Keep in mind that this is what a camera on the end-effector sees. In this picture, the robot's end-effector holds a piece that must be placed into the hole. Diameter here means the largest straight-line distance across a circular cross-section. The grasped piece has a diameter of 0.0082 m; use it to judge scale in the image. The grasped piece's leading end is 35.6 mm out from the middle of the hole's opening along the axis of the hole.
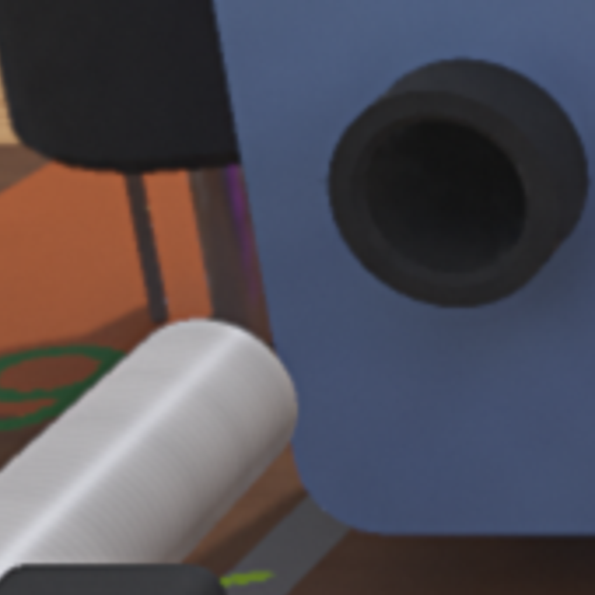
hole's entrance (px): (443, 201)
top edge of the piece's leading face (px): (198, 320)
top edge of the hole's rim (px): (431, 123)
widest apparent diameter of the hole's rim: 170 px
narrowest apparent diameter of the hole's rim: 145 px
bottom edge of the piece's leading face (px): (227, 474)
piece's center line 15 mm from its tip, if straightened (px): (84, 525)
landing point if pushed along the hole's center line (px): (438, 174)
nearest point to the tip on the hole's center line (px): (219, 429)
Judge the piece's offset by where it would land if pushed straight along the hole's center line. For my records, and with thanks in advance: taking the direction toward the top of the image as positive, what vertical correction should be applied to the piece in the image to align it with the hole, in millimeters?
-2 mm
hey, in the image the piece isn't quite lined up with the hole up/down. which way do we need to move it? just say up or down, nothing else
down
